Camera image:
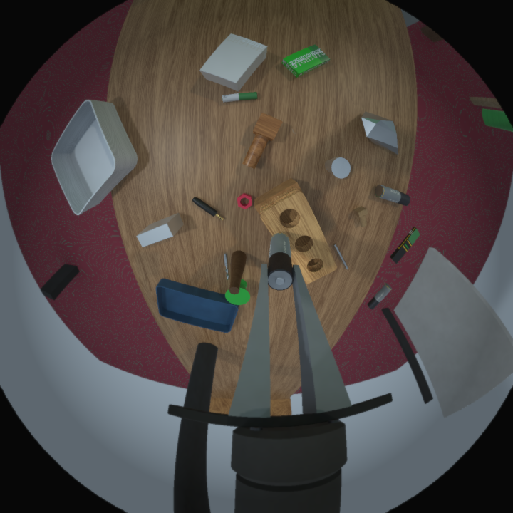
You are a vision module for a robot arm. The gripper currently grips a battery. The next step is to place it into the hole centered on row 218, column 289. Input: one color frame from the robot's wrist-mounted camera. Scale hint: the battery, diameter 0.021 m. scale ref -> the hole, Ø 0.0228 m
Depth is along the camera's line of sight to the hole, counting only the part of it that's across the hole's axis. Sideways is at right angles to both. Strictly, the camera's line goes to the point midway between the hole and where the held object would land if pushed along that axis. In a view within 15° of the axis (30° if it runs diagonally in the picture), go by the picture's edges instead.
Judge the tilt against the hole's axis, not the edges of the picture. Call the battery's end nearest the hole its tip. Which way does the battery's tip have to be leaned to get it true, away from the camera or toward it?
Toward
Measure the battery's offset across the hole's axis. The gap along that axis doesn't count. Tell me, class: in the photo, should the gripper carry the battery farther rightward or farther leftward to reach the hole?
It should carry it farther rightward.
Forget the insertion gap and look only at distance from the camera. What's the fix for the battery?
Move it toward the camera.
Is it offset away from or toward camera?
Away
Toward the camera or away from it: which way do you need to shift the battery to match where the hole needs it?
Toward
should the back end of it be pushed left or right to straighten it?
right
